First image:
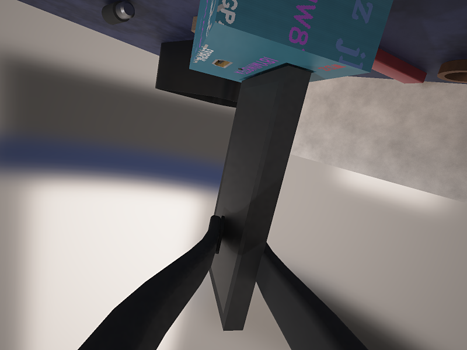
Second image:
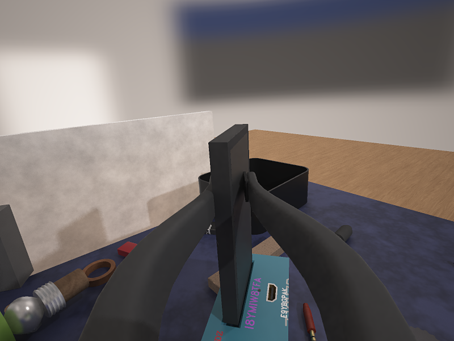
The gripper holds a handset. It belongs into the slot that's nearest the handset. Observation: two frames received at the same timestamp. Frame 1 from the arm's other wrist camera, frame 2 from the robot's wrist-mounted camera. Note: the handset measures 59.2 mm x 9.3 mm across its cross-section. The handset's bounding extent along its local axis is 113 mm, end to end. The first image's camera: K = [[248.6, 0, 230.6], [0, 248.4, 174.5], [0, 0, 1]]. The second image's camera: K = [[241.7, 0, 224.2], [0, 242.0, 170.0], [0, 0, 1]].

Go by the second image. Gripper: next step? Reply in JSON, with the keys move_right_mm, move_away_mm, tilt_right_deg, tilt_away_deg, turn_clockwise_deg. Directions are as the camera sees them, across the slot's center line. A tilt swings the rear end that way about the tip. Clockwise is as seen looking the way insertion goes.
{"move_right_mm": 0.2, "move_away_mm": -0.1, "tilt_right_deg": 0, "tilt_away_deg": 0, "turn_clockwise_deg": 0}
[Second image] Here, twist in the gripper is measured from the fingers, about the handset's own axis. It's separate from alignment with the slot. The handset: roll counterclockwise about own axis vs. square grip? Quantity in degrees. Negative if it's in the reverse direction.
-13.8
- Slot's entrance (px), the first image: (268, 76)
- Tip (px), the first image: (268, 77)
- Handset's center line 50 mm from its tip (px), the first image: (245, 179)
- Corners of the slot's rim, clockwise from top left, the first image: (240, 79), (287, 63), (312, 71), (257, 84)
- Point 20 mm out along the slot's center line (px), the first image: (258, 119)
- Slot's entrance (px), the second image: (240, 287)
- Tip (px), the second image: (239, 287)
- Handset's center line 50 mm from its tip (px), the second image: (236, 226)
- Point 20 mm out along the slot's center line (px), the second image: (239, 264)
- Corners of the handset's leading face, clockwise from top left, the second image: (241, 259), (252, 261), (238, 325), (223, 322)
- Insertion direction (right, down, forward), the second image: [0.06, 0.95, 0.31]
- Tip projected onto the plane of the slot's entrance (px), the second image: (239, 287)
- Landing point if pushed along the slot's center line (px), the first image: (268, 76)
